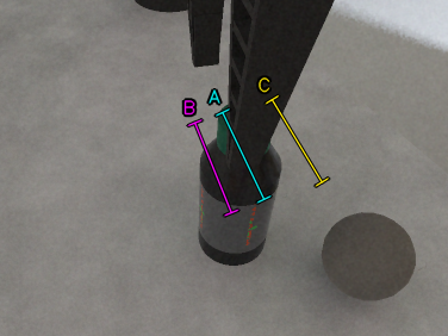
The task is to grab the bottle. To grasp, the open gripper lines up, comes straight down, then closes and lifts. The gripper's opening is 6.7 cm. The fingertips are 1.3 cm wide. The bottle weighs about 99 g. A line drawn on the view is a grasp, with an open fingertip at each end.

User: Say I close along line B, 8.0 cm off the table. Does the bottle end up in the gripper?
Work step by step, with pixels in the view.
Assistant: Open fingertips: (194, 122) and (231, 212)
Way in: clear.
The fingers overlap it by 2.4 cm from their tips.
They meet a corner or a slope.
That's too steep for friction to hold.
Answer: No
